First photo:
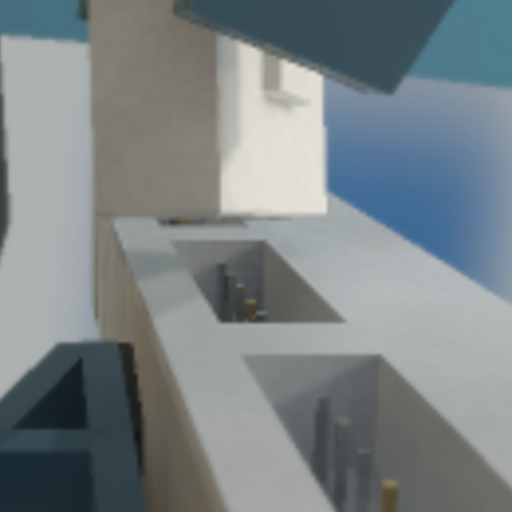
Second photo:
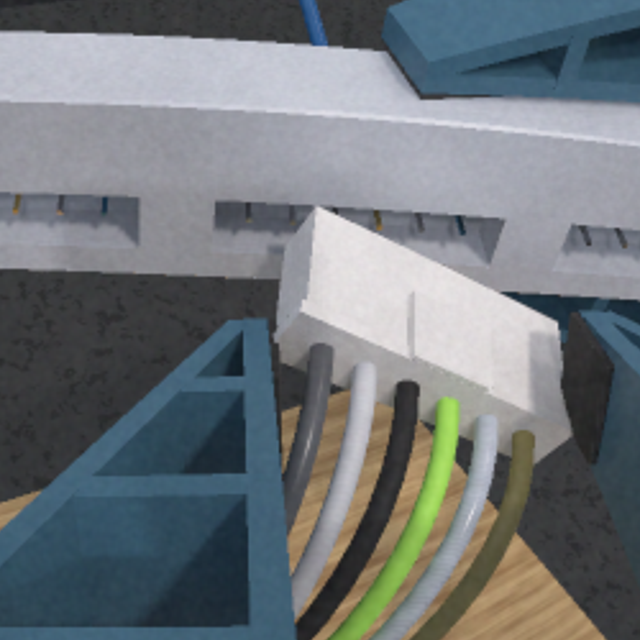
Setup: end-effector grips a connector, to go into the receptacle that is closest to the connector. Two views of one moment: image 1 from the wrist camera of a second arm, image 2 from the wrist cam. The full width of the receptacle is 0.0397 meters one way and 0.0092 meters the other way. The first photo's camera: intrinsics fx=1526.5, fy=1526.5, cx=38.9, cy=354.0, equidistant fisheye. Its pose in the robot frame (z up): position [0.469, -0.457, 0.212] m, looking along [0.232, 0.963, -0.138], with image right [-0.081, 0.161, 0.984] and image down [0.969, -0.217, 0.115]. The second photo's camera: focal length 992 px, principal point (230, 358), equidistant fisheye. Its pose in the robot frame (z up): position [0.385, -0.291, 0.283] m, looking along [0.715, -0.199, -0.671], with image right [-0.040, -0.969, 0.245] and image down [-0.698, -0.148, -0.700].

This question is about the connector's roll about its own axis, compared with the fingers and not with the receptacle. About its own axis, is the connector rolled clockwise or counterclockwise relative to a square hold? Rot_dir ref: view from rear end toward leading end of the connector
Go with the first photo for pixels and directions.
clockwise

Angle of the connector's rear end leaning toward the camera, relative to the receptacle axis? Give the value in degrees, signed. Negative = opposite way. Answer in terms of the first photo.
-8

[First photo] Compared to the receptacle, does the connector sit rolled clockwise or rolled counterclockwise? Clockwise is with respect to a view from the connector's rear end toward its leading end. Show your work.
Across its leading end, its midline runs from (174, 218) to (282, 216)
Matched to the receptacle, that would run from (172, 218) to (282, 216)
So it's rolled about 21° clockwise
Final answer: clockwise

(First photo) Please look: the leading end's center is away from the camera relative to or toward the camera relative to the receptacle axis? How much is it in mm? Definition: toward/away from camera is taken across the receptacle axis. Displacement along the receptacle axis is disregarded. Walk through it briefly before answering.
The first photo: leading end at (228, 217), receptacle at (245, 275)
The second photo: leading end at (427, 284), receptacle at (359, 234)
Let g be the gap along the axis, d the offset away from the first photo's camera, and s the offset to the right in the first photo
s ≈ -1.5 mm
In the first photo it looks 4.4 mm out along the axis: 0.99 g + 0.17 d = 4.4
In the second photo it looks 7.9 mm across the axis (right is positive): -0.91 d + 0.42 s = 7.9
Solving: g = 6.1 mm, d = -9.4 mm
Final answer: toward, 9.4 mm

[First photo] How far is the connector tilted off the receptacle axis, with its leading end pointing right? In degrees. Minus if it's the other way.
3
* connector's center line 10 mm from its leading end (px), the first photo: (224, 86)
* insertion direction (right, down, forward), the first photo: [0.00, 0.98, 0.22]
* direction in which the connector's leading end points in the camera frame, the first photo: [0.03, 1.00, 0.08]
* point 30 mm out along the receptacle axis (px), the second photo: (387, 409)
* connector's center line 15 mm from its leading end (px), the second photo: (427, 369)
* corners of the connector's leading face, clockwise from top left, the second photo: (316, 204), (557, 321), (520, 354), (285, 245)
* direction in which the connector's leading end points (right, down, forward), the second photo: [0.12, -0.76, 0.64]
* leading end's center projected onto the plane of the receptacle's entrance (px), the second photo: (420, 253)
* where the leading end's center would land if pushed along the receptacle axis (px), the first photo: (226, 295)

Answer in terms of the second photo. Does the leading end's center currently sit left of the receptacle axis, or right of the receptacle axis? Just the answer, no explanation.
right

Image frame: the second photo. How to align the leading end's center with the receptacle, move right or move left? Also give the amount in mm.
left, 7.7 mm
